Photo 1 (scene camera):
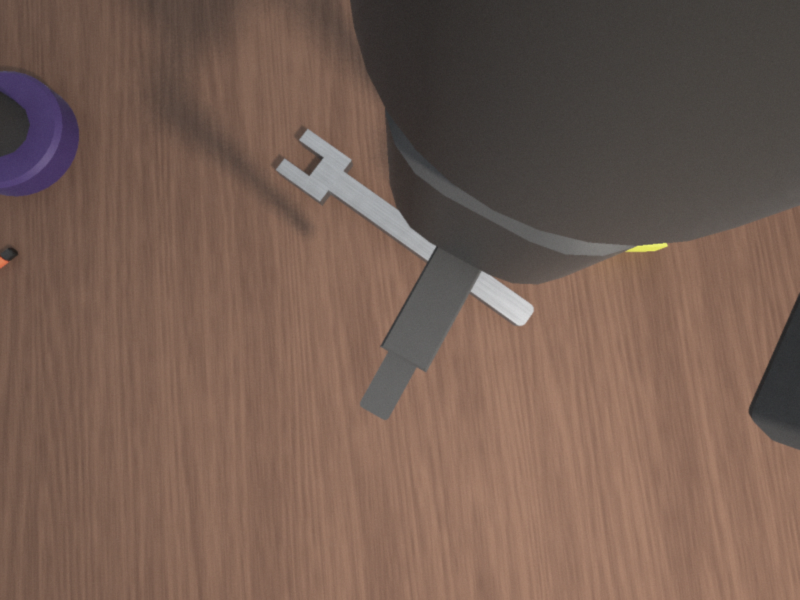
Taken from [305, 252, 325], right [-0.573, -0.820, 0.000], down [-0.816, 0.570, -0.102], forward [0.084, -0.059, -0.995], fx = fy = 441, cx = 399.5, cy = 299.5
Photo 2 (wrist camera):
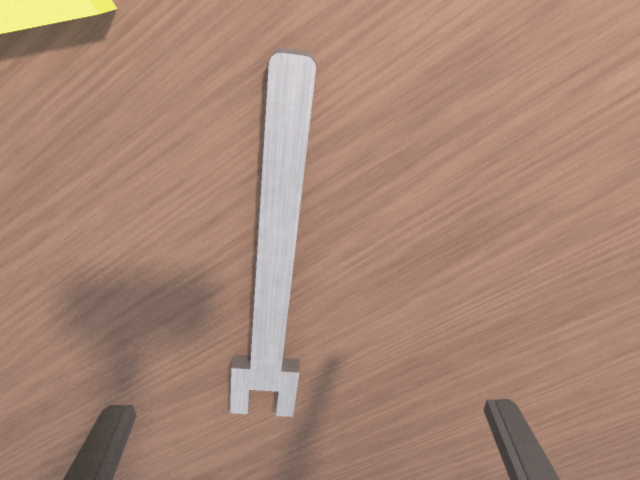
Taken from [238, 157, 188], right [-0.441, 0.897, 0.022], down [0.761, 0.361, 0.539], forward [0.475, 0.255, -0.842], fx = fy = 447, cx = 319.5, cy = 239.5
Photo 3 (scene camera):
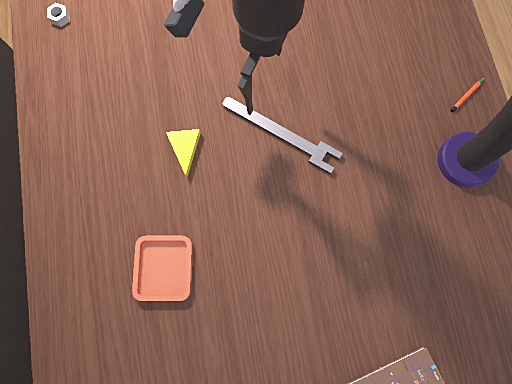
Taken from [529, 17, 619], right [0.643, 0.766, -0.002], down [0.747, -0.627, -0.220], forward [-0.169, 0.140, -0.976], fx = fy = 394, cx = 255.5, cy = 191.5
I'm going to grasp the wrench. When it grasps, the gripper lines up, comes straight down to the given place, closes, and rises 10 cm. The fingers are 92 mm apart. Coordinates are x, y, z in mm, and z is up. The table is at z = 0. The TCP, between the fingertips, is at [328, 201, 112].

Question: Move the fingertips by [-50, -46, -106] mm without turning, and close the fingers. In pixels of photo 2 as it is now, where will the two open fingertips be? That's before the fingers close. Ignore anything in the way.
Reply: [137, 62] and [378, 62]

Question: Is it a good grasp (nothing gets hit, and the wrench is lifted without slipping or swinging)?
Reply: No

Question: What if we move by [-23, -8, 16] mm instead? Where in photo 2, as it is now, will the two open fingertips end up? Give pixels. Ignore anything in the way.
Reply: [97, 398] and [545, 391]

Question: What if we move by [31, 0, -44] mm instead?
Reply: [152, 358] and [395, 354]

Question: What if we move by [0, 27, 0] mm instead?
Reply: [234, 435] and [562, 429]

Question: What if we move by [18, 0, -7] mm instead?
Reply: [127, 425] and [439, 420]
